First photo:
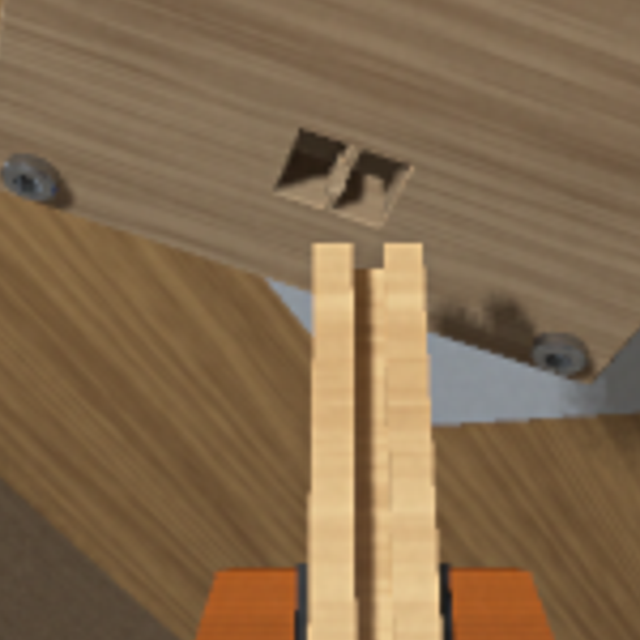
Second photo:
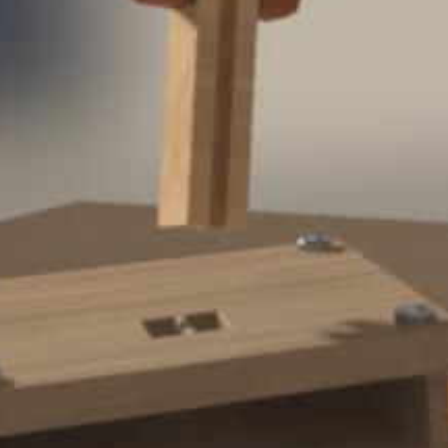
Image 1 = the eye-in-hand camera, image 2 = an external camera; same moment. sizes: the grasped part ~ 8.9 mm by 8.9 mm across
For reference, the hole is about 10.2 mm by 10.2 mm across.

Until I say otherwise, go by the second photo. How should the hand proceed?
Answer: Tilt the grasped part's rear end 8° to the left and 12° nearer to the camera, pivoting on its leading end. Roll it 16° clockwise, as seen from its rear end. Shift the grasped part 3.2 mm to the left and 4.6 mm nearer to the camera. Then push it straight in.
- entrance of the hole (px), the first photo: (341, 180)
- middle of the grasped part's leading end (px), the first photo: (367, 278)
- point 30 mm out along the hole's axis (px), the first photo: (264, 472)
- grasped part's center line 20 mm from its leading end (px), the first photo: (370, 475)
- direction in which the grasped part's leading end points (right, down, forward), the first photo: [0.00, -0.70, 0.71]
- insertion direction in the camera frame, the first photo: [0.21, -0.78, 0.60]
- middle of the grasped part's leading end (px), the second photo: (202, 227)
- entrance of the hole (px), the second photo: (186, 324)
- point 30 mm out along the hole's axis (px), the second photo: (168, 98)
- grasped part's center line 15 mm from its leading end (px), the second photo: (208, 116)
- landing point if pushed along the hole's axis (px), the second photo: (209, 313)
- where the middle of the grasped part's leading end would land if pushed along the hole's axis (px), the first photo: (393, 169)
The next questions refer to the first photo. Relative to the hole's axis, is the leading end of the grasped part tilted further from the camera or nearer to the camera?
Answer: further
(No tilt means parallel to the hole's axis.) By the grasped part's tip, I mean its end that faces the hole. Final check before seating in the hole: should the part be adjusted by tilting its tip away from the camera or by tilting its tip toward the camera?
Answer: It should be adjusted by tilting its tip 9° toward the camera.
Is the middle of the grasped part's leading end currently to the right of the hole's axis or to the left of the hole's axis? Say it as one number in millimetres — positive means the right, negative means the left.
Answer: 4.3
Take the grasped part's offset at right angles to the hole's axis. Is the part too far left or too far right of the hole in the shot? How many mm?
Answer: Right, 4.3 mm
